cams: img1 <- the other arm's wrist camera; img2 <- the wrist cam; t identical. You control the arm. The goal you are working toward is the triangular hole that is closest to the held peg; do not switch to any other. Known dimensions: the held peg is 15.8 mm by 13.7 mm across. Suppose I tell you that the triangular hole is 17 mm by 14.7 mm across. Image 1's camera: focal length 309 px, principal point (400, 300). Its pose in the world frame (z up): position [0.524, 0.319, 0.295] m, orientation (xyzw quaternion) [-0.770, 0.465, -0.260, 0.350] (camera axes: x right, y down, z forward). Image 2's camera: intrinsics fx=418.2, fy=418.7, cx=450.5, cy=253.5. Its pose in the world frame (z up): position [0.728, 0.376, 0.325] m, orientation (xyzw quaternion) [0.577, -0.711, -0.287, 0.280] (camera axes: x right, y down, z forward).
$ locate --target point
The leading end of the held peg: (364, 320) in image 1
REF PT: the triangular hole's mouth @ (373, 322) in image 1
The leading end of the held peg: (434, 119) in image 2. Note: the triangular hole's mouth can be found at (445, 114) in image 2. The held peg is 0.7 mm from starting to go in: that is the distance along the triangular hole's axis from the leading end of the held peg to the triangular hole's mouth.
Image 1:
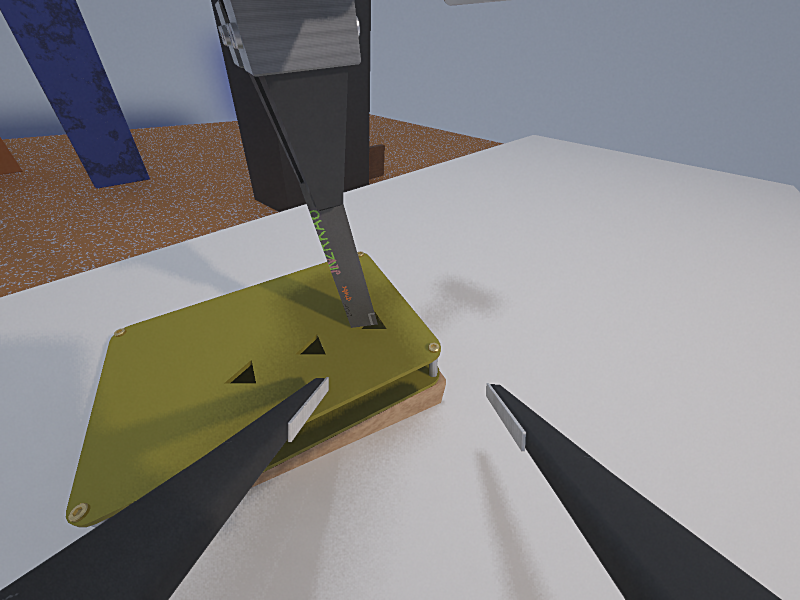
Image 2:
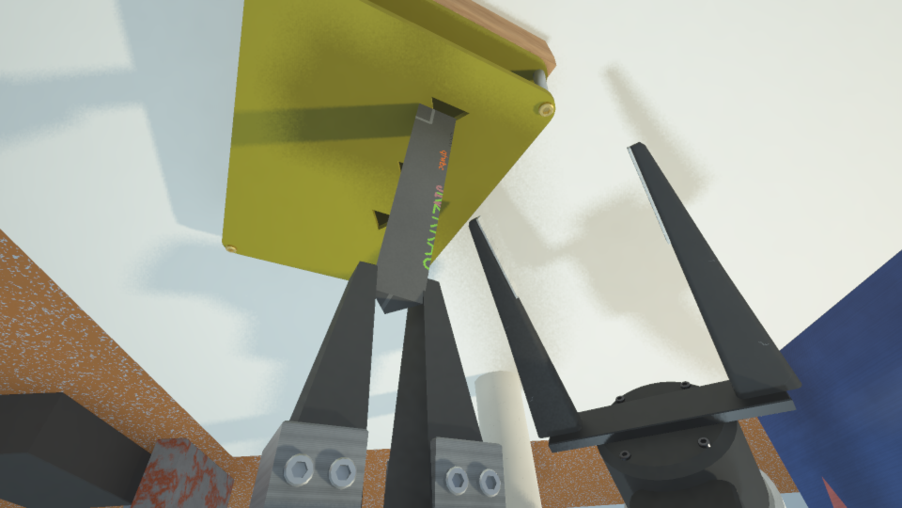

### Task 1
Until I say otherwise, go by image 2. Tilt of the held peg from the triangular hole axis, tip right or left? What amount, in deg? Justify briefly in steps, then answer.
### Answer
Tip at (434, 119)
50 mm back along its center line: (412, 213)
If it were straight, that would be at (430, 213)
The difference has a component of 18.1 px left
At about 2.98 px/mm, that's 18.1 / 2.98 = 6.1 mm
Its tail end leans asin(6.1 / 50) = 7° that way, so its tip points right
Final answer: right, 7 degrees
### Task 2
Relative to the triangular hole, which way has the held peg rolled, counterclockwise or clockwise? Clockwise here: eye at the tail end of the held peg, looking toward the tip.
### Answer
counterclockwise
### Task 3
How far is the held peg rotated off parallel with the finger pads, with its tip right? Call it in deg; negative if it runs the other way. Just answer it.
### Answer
6
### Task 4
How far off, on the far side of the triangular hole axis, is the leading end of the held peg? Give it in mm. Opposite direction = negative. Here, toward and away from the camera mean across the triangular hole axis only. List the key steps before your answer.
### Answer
Image 2: tip at (434, 119), triangular hole at (445, 114)
Image 1: tip at (364, 320), triangular hole at (373, 322)
Let g be the gap along the axis, d the offset away from image 2's camera, and s the offset to the right in image 2
s ≈ -4.5 mm
In image 2 it looks 2.0 mm out along the axis: 0.59 g + 0.81 d + 0.02 s = 2.0
In image 1 it looks 2.0 mm out along the axis: 0.7 g - 0.48 d - 0.54 s = 2.0
Solving: g = 0.8 mm, d = 2.0 mm
Final answer: 2.0
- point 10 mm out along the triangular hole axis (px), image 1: (371, 310)
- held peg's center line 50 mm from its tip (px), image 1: (341, 247)
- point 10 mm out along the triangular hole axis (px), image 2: (445, 130)
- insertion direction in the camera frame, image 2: [0.00, -0.82, 0.58]
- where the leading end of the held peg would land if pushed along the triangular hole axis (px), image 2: (434, 118)
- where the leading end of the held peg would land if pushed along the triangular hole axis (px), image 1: (365, 321)
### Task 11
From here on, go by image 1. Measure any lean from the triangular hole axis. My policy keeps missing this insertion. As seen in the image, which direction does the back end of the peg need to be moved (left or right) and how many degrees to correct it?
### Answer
Right, 5 degrees
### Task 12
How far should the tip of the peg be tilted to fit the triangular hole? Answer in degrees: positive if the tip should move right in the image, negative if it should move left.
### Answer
-5°
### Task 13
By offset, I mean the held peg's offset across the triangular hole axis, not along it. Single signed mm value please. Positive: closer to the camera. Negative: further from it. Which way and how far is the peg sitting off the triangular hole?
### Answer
-2.1
